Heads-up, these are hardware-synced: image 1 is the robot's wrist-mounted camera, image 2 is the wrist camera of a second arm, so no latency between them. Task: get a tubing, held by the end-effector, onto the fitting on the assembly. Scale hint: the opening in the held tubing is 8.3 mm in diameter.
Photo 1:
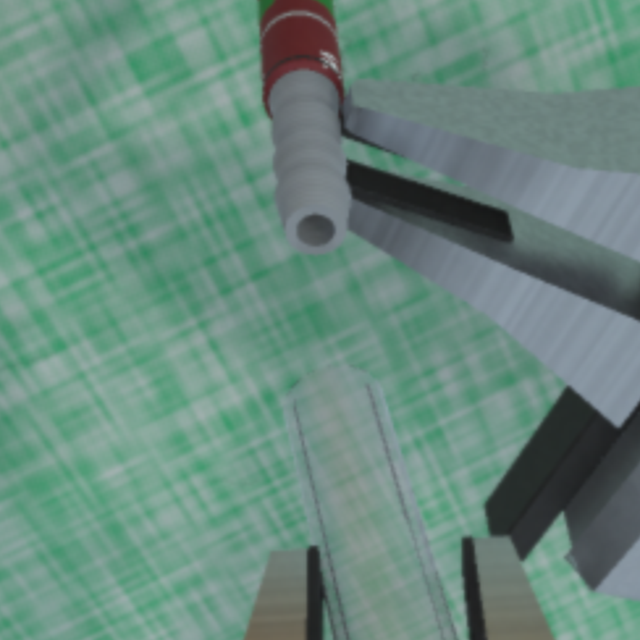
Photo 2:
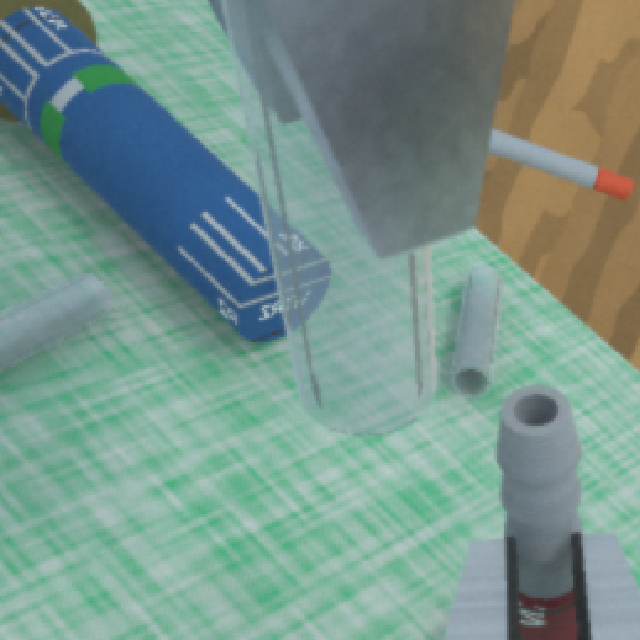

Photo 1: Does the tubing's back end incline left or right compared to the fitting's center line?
right
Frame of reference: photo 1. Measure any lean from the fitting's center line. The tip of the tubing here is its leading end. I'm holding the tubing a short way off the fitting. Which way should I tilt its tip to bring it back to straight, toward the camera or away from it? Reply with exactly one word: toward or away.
toward
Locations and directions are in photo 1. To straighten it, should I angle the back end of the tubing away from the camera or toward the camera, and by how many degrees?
Away from the camera, 2 degrees
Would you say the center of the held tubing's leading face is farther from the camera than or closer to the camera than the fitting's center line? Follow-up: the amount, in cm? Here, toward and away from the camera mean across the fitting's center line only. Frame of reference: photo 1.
farther, 1.4 cm
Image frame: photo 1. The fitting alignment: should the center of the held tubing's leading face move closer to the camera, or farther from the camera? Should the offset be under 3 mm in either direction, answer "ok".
closer
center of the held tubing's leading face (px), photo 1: [333, 402]
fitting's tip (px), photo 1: [315, 230]
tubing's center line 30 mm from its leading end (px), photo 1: [392, 627]
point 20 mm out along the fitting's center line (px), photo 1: [327, 365]
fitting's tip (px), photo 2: [536, 410]
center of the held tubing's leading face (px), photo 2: [367, 384]
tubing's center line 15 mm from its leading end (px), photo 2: [350, 240]
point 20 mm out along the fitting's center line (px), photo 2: [525, 226]
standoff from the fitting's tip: 1.0 cm
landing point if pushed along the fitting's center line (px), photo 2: [386, 470]
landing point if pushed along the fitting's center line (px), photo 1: [327, 337]
